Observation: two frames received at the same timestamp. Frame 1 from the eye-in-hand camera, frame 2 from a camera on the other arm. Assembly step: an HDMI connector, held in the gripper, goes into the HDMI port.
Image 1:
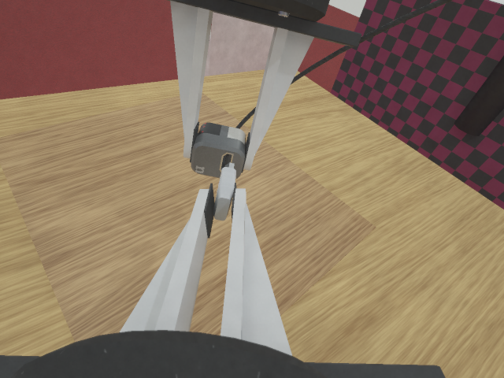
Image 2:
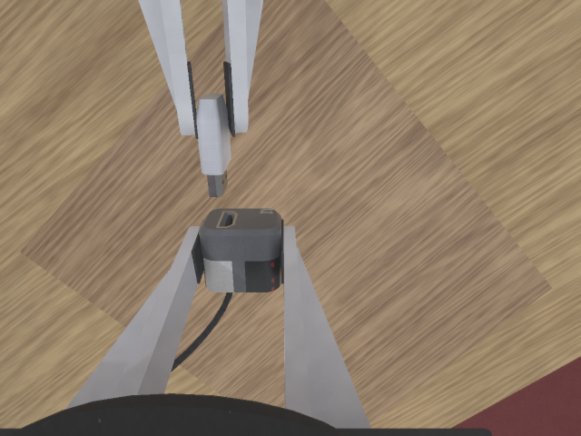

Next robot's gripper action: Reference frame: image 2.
Tilt the HDMI connector's tail end 4.0° to the far side, pivoting on its tip. Shift the HDMI connector 0.0023 m right and 0.0027 m to the far side. Then guide it straight in.
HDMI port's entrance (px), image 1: (225, 163)
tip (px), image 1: (227, 173)
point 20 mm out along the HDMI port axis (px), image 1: (222, 183)
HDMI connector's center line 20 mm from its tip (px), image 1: (224, 193)
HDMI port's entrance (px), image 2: (227, 219)
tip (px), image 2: (219, 189)
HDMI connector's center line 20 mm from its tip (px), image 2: (214, 135)
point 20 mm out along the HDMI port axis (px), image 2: (224, 170)
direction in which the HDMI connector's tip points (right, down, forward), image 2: [-0.01, 0.88, 0.47]
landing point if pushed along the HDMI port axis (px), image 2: (222, 222)
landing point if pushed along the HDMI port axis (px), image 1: (229, 160)
